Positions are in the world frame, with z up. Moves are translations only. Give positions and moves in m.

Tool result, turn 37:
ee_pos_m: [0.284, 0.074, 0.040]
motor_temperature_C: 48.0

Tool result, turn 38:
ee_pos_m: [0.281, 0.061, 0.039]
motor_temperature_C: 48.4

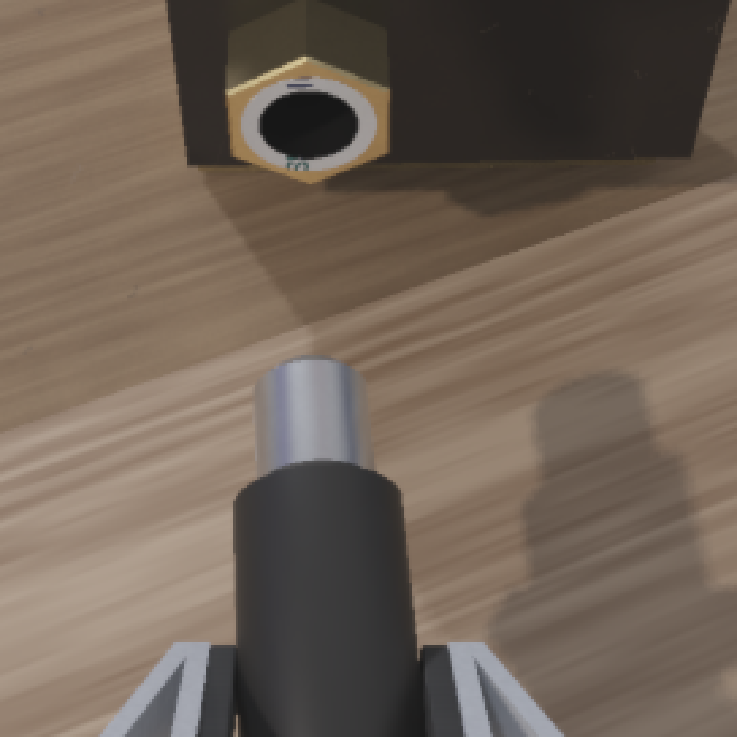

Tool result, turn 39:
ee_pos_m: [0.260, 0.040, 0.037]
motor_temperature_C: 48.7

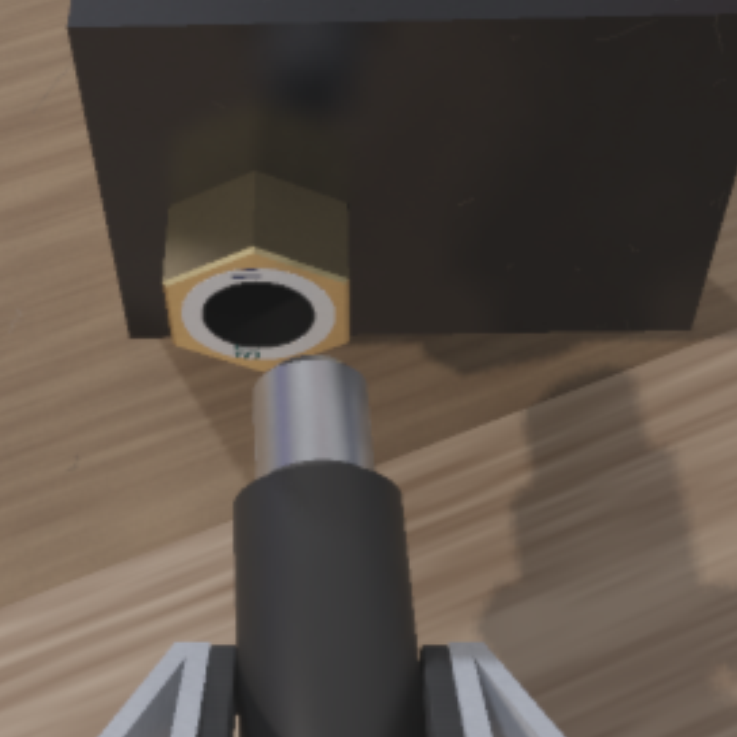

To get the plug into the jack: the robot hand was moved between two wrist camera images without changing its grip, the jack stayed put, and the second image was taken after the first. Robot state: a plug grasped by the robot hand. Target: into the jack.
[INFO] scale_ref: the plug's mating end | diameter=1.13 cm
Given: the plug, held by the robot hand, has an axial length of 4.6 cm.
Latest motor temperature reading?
48.7 C
